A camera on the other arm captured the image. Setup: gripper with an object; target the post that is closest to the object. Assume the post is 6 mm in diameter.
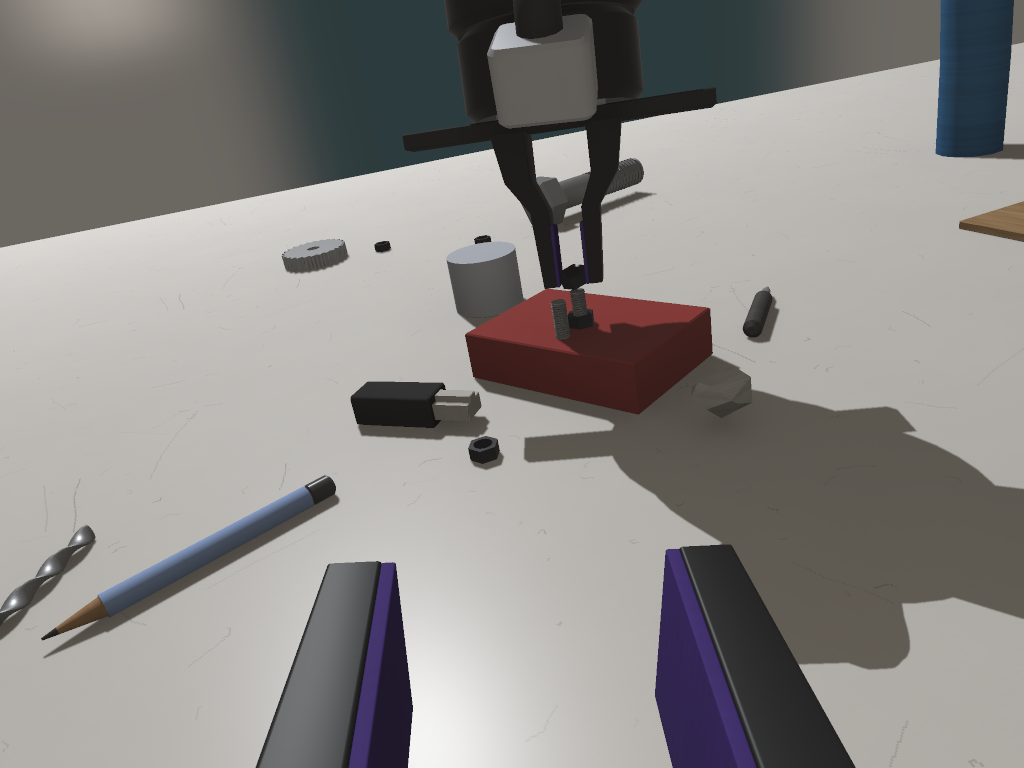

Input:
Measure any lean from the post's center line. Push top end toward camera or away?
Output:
away
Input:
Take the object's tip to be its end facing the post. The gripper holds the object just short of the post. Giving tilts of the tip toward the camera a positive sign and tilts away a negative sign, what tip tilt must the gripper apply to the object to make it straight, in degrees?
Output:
+13.7°
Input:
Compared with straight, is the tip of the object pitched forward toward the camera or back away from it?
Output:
The tip is pitched back away from the camera.
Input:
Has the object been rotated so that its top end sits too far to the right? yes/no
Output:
no
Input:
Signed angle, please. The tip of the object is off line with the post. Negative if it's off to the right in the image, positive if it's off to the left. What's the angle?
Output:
-13.3°
